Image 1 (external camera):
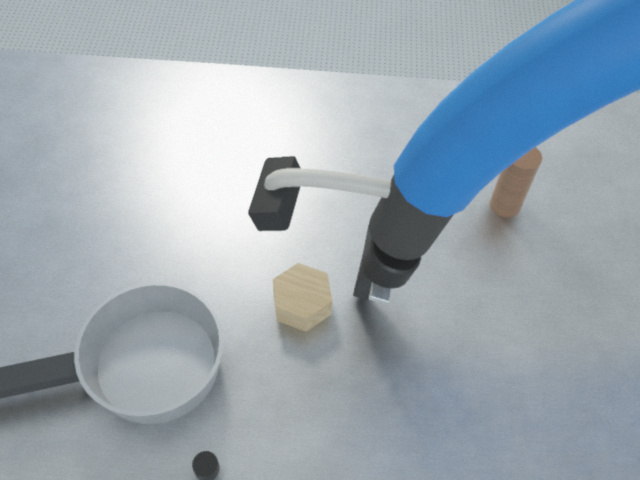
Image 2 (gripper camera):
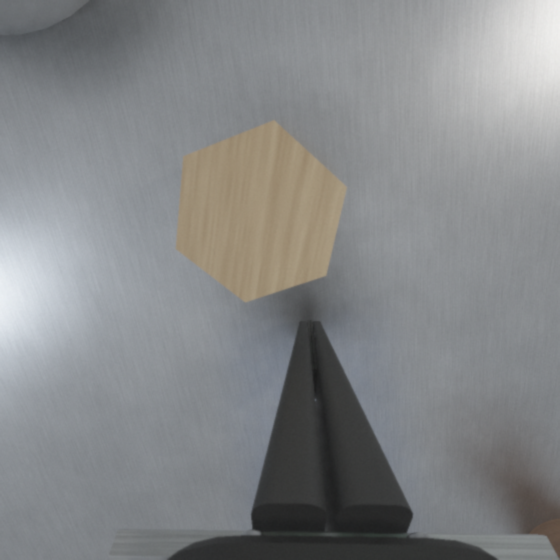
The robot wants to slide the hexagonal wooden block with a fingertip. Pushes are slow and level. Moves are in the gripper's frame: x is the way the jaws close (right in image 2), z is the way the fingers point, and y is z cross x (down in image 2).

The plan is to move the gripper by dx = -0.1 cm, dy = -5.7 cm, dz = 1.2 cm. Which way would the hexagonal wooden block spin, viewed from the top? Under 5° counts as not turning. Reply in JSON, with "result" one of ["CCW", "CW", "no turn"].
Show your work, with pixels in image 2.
The push goes from (309, 332) to (310, 195).
In image 2, it goes mostly up.
The center of mass is at (261, 213). Projected to the push's height, it's at (262, 209).
The push's line passes right of the center of mass.
Pushing up, right of the center of mass, turns it counterclockwise.
Answer: {"result": "CCW"}

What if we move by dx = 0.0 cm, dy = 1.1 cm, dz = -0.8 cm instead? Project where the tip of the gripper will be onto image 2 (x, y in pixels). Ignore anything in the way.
(309, 362)
